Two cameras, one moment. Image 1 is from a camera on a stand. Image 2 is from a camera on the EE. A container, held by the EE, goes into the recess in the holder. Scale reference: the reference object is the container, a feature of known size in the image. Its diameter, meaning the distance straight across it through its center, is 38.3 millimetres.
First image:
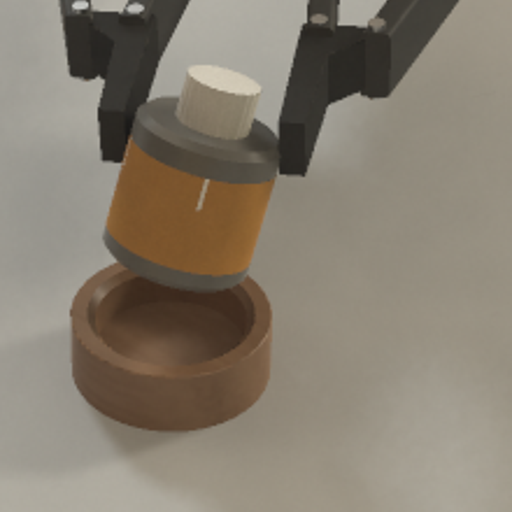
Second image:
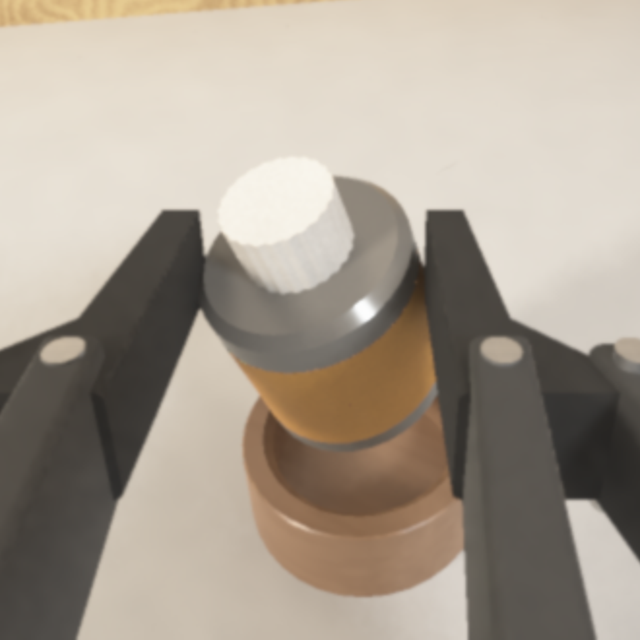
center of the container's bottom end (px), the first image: (172, 260)
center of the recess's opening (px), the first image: (171, 312)
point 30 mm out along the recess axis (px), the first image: (171, 218)
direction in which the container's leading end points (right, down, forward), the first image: [-0.25, 0.92, 0.31]
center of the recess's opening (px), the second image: (363, 424)
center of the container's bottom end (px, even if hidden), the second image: (357, 364)
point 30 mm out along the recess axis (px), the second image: (356, 316)
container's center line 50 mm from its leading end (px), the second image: (276, 201)
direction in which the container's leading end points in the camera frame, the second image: [0.25, 0.71, 0.66]
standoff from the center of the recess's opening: 17.1 mm
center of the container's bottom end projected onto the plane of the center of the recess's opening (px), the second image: (361, 423)
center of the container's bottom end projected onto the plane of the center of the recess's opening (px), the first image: (172, 313)
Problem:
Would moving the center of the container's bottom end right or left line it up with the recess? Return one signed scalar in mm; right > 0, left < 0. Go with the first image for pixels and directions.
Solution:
-0.3
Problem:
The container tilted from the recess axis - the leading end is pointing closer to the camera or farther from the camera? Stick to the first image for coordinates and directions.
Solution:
closer
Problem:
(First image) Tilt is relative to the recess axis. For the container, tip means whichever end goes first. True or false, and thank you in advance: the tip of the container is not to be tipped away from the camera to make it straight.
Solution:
False
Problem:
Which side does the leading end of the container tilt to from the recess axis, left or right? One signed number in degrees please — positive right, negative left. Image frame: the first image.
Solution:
-14
